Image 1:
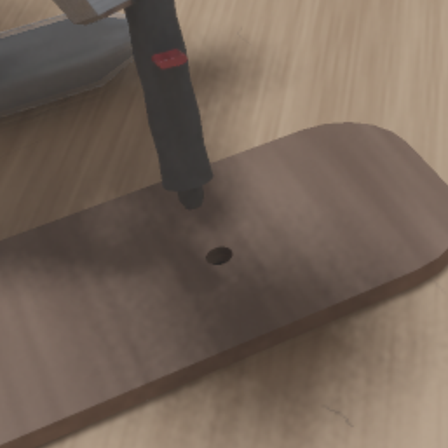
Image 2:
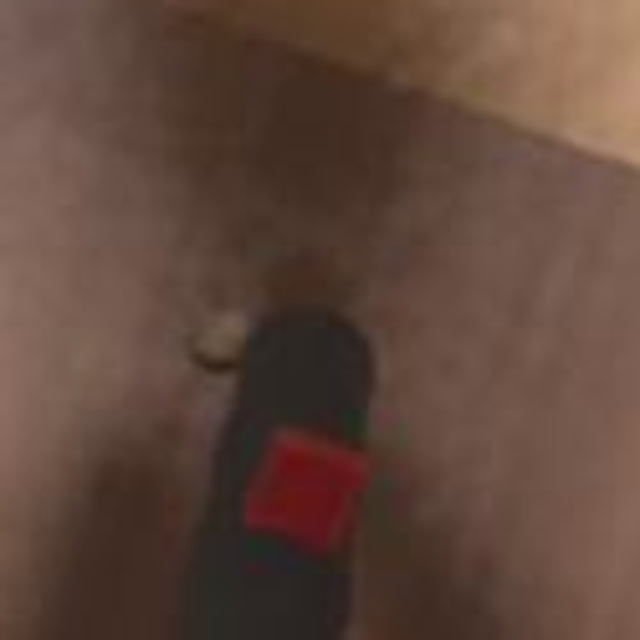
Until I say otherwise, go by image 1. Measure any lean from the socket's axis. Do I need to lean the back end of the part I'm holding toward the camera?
Yes.
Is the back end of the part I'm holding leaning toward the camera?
No.
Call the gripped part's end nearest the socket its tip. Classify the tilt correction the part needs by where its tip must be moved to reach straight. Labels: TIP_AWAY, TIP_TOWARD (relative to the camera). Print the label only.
TIP_AWAY
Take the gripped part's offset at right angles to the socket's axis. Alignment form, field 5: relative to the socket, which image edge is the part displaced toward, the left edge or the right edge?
Left edge
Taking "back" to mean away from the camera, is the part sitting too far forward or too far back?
too far forward
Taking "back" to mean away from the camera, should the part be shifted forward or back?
back
